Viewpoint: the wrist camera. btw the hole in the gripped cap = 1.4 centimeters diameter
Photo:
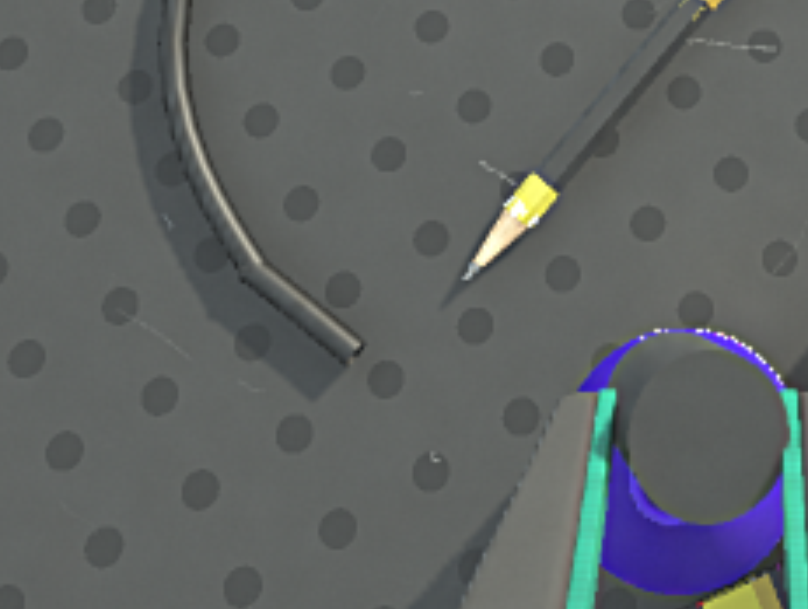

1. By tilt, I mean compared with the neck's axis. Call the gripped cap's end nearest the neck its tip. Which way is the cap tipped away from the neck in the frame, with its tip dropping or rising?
rising
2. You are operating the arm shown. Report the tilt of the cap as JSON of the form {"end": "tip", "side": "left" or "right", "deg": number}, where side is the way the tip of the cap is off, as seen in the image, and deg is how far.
{"end": "tip", "side": "left", "deg": 10}
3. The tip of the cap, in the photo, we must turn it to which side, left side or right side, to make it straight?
right
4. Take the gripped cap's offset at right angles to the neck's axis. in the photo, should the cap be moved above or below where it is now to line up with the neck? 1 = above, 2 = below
2
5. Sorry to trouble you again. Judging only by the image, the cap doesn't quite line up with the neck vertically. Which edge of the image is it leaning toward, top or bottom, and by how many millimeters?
Top, 10.9 mm
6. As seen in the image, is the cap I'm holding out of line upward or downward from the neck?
upward
